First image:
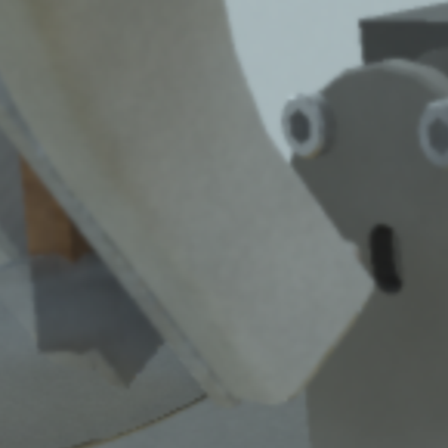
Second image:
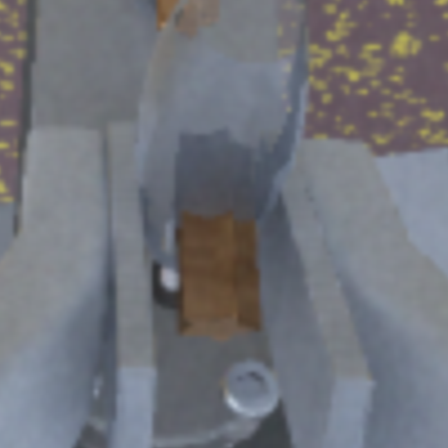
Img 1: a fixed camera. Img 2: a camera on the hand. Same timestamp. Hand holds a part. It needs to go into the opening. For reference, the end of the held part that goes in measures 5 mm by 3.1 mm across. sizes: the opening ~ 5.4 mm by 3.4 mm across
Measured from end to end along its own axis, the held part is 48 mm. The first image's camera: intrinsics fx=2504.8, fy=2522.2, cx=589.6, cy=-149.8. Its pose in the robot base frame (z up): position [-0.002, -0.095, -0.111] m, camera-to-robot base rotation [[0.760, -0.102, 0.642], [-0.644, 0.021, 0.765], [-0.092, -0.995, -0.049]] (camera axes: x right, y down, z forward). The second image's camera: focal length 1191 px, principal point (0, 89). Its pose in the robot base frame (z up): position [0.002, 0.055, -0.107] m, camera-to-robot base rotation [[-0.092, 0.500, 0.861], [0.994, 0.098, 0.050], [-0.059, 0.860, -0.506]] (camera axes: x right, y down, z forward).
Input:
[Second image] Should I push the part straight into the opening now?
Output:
Yes. It's lined up and straight, so guide it straight in.
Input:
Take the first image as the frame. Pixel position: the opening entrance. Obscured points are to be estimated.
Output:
(386, 259)
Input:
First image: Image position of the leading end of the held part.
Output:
(350, 269)
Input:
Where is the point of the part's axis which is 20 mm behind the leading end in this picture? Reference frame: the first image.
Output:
(159, 323)
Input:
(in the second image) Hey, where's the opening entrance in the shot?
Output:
(170, 281)
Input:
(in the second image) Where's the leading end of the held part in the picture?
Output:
(174, 266)
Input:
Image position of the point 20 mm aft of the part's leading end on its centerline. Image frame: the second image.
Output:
(199, 182)
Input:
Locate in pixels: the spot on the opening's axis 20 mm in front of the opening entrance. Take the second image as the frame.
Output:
(194, 200)
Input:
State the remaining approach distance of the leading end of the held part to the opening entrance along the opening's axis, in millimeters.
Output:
4.1 mm
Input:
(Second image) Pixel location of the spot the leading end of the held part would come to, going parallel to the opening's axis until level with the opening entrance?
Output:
(170, 281)
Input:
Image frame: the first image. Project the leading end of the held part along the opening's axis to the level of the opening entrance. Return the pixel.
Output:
(386, 259)
